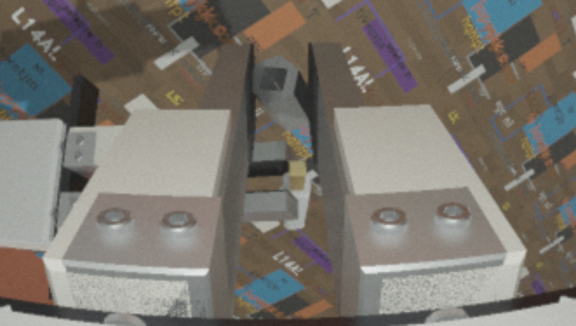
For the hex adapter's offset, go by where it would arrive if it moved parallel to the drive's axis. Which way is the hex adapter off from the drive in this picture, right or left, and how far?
Left, 2.6 mm
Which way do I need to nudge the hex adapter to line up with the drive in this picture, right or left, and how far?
Right, 2.6 mm
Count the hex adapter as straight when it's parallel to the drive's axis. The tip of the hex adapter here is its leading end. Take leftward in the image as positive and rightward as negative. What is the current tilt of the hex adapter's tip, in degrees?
-13°
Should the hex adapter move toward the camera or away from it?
toward
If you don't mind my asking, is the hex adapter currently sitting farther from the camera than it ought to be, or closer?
farther
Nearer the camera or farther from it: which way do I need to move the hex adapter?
Nearer the camera.
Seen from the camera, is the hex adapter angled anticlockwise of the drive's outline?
No
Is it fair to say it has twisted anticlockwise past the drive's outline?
No
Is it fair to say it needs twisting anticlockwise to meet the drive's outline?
Yes
